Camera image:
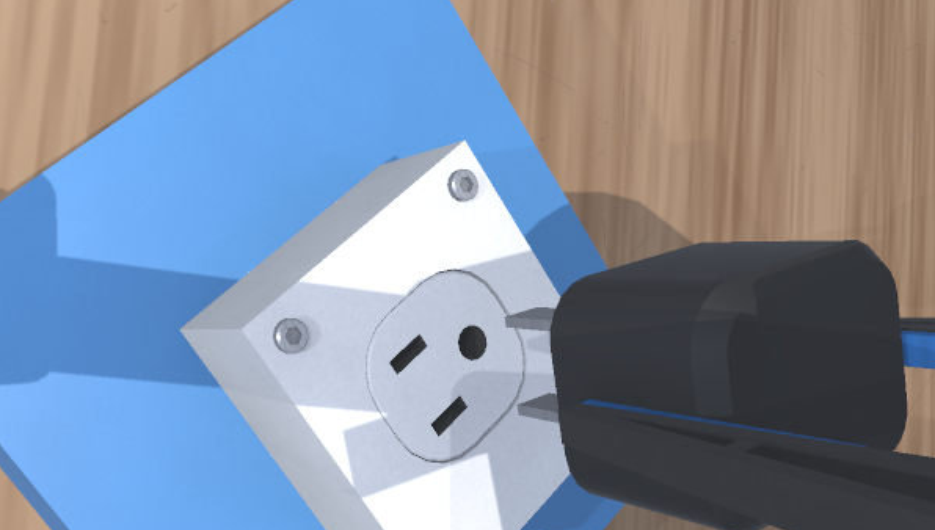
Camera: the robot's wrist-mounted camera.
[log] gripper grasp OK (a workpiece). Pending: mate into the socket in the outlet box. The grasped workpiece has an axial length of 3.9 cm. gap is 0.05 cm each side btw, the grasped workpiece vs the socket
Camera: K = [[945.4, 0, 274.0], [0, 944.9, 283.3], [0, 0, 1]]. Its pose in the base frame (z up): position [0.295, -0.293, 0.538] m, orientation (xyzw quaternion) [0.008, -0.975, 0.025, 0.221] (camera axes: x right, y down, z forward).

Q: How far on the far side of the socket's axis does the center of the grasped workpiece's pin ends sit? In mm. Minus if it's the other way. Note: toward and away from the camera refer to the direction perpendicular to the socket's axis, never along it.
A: +3.0
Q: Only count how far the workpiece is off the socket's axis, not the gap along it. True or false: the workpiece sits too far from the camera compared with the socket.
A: True
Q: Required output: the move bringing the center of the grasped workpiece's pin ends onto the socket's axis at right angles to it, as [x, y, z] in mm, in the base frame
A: [3.2, 2.6, 0.0]
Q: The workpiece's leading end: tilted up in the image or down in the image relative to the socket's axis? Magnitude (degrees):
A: 4 deg up
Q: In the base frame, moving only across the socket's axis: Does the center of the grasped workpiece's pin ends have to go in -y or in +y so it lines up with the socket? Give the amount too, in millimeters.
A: 2.6 mm +y
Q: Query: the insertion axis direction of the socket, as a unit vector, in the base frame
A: [0.00, 0.00, -1.00]
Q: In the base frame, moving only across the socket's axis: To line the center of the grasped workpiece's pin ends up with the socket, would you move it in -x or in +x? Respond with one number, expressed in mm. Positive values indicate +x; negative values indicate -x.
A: +3.2
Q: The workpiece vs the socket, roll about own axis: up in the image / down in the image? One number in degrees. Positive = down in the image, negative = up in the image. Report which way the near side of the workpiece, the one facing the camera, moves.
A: -25
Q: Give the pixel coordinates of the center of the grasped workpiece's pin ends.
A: [551, 351]
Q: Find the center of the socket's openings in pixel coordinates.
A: [449, 365]
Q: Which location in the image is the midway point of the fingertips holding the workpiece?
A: [692, 375]
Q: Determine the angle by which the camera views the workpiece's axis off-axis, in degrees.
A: 46
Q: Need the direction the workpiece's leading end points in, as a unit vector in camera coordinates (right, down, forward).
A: [-0.49, -0.03, 0.87]
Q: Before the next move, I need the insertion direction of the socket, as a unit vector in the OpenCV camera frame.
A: [-0.43, 0.04, 0.90]
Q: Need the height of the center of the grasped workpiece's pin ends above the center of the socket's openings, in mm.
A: 20.3
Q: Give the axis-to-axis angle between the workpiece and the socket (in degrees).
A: 6
